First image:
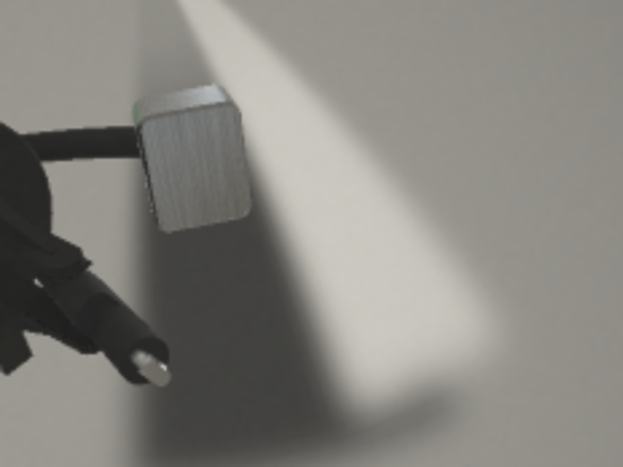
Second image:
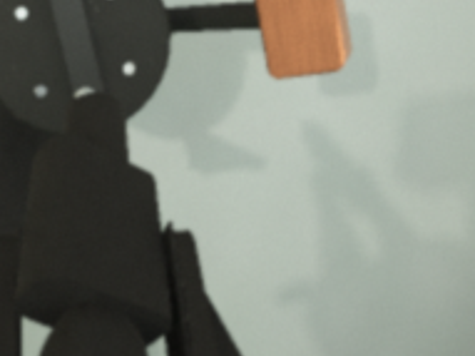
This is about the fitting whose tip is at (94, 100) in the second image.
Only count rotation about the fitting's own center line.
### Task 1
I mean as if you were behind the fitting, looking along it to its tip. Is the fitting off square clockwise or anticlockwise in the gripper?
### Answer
Clockwise
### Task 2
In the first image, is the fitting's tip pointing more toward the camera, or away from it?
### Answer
Toward
